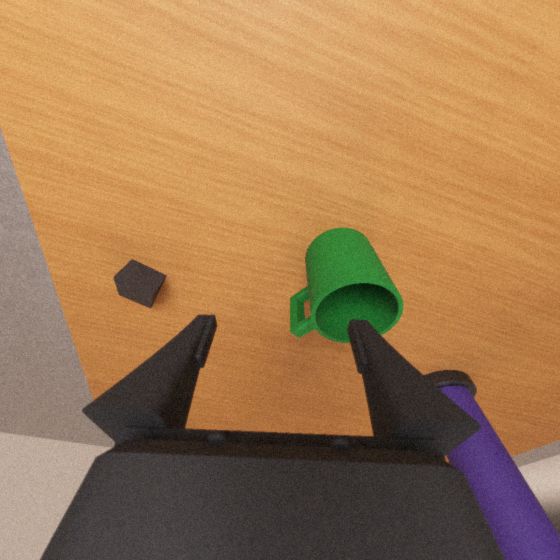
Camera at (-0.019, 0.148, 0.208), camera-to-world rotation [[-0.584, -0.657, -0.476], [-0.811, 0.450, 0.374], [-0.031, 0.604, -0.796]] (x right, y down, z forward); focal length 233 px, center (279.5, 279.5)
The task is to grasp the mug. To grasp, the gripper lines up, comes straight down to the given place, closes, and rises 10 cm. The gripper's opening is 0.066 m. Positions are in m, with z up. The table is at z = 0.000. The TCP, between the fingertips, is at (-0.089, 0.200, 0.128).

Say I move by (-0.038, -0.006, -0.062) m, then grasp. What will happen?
It's held firmly, and lifts cleanly.

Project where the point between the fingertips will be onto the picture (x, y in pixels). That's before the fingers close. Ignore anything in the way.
(318, 287)
